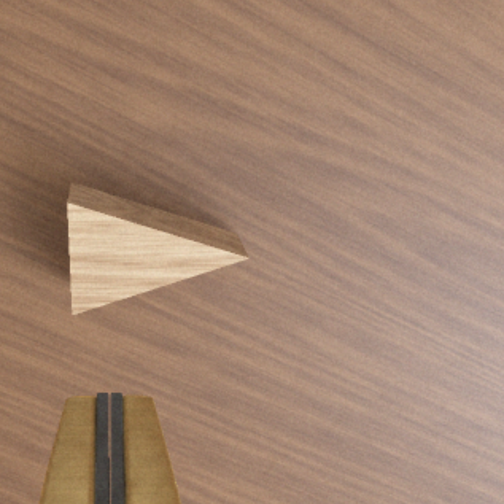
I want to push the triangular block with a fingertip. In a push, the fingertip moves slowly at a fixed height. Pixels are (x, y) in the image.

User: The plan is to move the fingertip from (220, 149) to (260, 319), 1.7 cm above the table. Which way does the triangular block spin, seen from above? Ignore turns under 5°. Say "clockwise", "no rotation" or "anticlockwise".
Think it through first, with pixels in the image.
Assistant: In the image, it goes mostly down.
The center of mass is at (129, 247).
The push's line passes right of the center of mass.
Pushing down, right of the center of mass, turns it clockwise.
Answer: clockwise
